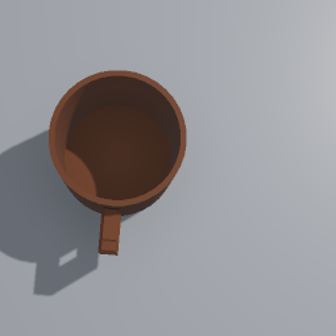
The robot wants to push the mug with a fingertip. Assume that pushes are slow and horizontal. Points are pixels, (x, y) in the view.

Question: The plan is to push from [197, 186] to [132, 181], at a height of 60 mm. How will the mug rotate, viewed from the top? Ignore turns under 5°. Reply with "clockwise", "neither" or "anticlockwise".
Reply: clockwise
